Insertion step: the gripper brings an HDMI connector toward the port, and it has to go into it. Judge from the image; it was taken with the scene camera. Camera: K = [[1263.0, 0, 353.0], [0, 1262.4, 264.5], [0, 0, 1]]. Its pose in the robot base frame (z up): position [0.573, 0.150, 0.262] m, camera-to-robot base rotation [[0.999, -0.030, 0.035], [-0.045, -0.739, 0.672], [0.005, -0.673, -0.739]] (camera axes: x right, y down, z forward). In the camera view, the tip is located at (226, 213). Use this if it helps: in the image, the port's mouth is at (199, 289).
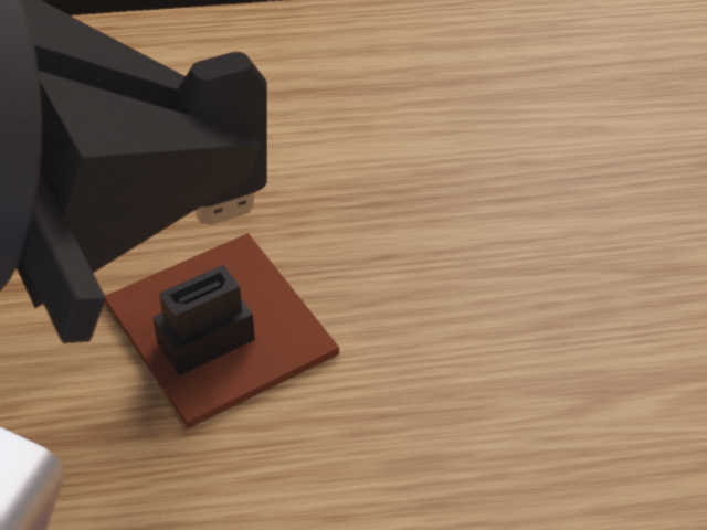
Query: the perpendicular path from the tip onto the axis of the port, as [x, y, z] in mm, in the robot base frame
[-8.4, -2.8, 0.0]
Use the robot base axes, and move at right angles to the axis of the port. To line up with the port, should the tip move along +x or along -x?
-x
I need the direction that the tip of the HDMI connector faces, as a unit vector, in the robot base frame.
[-0.04, -0.01, -1.00]
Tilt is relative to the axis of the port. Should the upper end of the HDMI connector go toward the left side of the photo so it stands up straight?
Yes
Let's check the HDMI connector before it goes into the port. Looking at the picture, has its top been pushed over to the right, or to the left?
Right
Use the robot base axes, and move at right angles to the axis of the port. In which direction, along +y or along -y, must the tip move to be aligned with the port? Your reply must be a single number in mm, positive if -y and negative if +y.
2.8
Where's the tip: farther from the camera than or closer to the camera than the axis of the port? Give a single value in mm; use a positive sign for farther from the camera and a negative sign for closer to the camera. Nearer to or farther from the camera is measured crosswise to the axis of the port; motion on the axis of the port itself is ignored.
1.8
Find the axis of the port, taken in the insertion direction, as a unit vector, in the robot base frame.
[0.00, 0.00, -1.00]
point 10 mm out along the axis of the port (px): (196, 262)
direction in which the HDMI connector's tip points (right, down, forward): [-0.05, 0.68, 0.73]
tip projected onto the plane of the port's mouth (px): (233, 280)
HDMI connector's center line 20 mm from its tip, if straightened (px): (220, 151)
